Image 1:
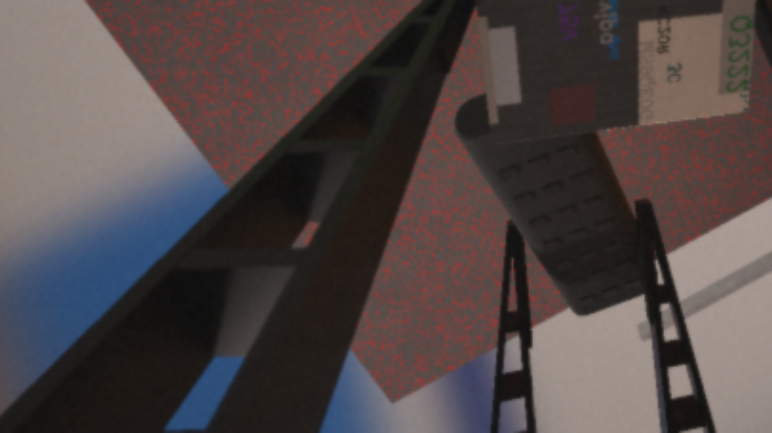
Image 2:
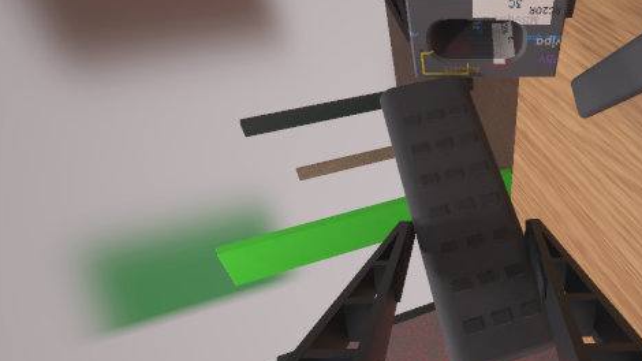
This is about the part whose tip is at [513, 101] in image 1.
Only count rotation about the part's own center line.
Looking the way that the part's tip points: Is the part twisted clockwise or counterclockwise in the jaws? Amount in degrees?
2° clockwise
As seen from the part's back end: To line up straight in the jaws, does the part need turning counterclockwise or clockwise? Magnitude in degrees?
2° counterclockwise
